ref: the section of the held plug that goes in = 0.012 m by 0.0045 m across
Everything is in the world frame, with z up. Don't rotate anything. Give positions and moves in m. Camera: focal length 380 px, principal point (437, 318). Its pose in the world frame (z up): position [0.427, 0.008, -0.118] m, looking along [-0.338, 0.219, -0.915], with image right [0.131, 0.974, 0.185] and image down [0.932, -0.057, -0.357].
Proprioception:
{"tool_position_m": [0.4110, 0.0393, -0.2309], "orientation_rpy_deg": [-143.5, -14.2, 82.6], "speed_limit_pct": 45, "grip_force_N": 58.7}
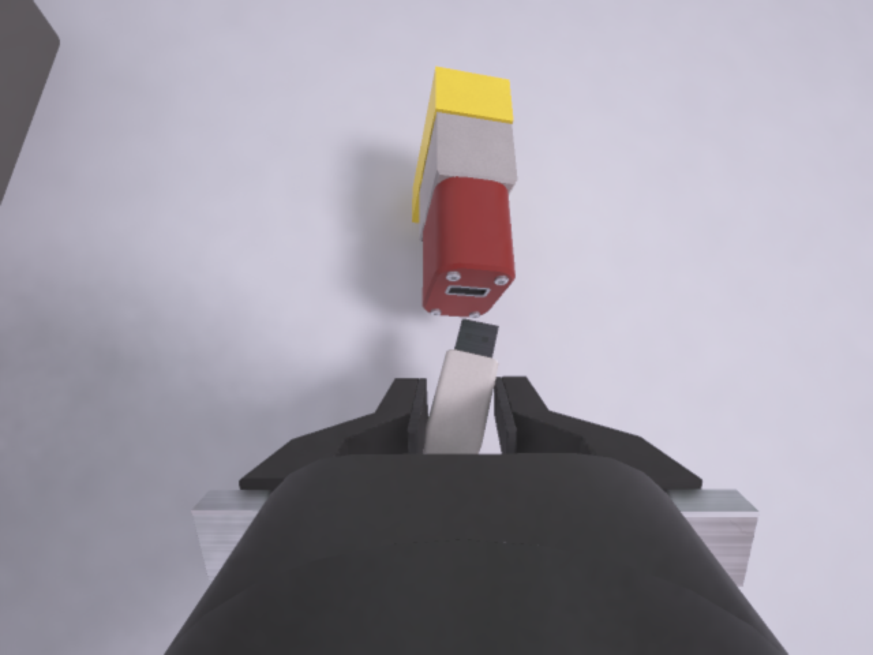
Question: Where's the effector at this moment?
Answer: [0.4110, 0.0393, -0.2309]

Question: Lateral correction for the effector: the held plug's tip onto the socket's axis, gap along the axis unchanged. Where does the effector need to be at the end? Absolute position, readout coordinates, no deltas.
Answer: [0.4105, 0.0355, -0.2311]
